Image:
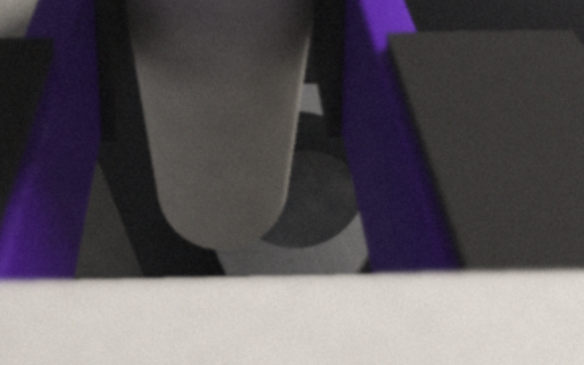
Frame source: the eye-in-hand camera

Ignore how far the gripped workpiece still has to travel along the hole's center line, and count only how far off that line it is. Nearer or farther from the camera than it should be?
nearer
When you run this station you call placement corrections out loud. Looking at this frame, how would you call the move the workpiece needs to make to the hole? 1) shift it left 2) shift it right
2
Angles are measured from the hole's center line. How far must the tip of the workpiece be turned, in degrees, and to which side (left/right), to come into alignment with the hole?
7 degrees, right
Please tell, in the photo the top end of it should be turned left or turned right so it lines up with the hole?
left
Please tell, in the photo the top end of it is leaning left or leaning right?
right
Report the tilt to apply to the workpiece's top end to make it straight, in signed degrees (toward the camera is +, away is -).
-3°
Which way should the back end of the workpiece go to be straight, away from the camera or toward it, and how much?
Away from the camera, 3 degrees.
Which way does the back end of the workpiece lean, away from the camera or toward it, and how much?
Toward the camera, 3 degrees.
